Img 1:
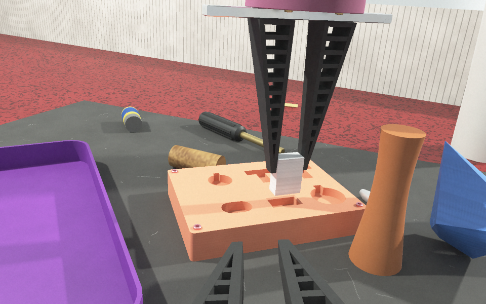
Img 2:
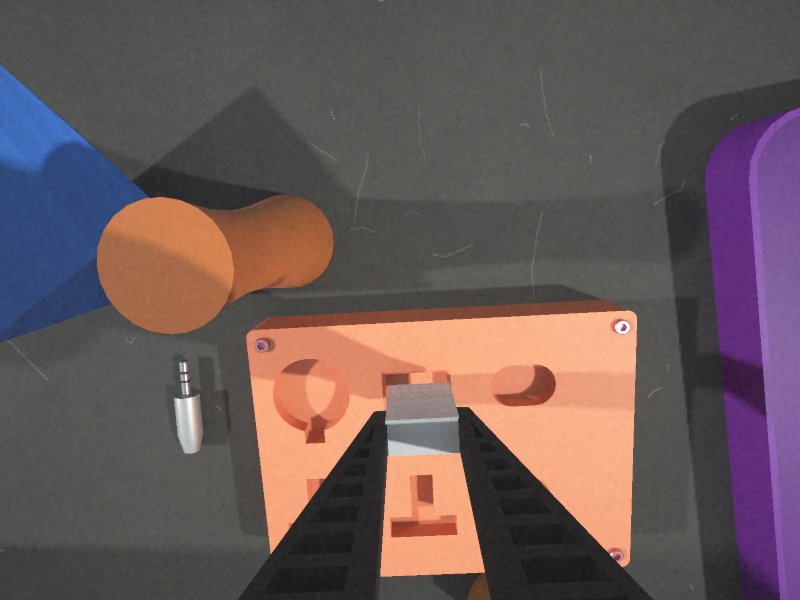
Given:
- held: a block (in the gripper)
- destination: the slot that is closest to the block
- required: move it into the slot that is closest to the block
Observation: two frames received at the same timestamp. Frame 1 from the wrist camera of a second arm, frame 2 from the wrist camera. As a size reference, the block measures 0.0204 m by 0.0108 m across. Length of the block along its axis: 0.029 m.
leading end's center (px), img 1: (284,191)
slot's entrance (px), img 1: (284,201)
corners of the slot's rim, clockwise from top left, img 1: (267,198), (293,195), (301,203), (274,206)
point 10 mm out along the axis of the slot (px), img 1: (285,189)
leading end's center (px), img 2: (419,398)
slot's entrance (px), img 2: (416,390)
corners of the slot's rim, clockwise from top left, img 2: (384,375), (447,372), (448,406), (386,409)
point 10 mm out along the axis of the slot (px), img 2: (417,401)
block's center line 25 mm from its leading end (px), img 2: (422,431)
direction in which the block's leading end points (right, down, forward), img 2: [0.01, -0.17, 0.99]
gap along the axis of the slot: 8.7 mm
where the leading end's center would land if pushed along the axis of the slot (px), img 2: (419,389)
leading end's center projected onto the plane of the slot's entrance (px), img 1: (283,201)
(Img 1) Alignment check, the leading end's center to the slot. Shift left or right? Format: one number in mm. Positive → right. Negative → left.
0.6
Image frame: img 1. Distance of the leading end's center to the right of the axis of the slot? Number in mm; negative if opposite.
-0.6
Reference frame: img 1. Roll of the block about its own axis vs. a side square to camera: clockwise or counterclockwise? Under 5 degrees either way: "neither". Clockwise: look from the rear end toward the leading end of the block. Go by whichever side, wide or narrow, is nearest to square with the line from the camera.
counterclockwise
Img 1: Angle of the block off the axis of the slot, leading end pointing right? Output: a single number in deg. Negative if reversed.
0
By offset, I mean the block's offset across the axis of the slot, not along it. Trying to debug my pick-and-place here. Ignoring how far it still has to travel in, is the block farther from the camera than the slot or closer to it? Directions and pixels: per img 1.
Closer
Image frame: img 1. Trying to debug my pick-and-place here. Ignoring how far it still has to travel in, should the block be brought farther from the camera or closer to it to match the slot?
Farther
